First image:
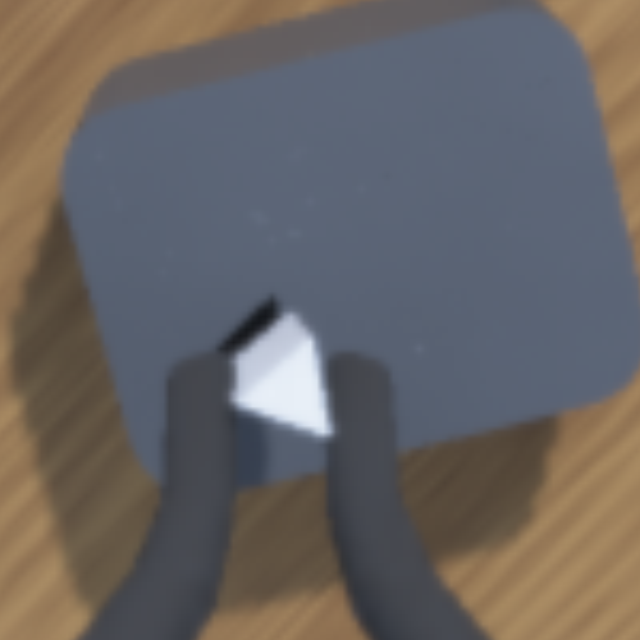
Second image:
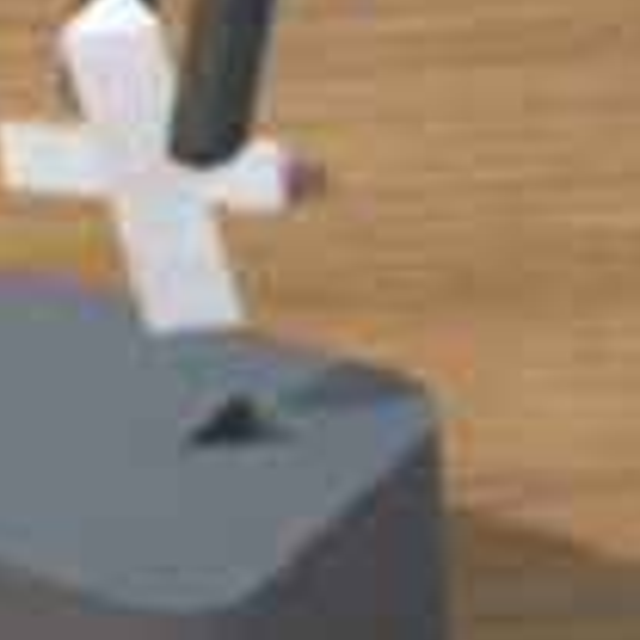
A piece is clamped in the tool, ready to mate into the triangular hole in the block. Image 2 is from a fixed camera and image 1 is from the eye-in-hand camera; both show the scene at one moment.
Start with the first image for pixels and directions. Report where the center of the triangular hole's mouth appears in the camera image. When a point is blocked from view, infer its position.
(259, 346)
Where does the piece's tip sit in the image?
(274, 358)
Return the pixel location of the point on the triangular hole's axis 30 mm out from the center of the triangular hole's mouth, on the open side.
(259, 445)
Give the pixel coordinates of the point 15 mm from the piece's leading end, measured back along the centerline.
(282, 374)
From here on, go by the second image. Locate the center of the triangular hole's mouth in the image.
(239, 426)
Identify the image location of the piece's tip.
(199, 310)
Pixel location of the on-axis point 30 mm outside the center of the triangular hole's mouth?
(215, 107)
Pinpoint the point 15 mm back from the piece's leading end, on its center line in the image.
(155, 163)
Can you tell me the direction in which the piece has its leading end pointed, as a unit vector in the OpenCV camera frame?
[0.20, 0.75, 0.63]
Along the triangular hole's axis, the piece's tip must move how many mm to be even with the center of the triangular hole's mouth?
11.6 mm
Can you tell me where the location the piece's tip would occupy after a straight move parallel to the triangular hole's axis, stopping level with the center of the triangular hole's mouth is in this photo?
(209, 431)
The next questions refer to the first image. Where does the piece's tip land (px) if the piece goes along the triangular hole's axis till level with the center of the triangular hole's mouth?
(273, 324)
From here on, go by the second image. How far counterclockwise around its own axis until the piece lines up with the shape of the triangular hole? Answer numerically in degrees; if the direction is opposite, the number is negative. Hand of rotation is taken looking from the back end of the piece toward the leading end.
4
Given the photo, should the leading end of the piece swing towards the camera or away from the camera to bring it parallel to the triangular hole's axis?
Towards
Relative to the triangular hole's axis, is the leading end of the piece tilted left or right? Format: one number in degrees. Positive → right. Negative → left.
10
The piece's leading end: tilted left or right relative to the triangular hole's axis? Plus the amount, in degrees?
10° right
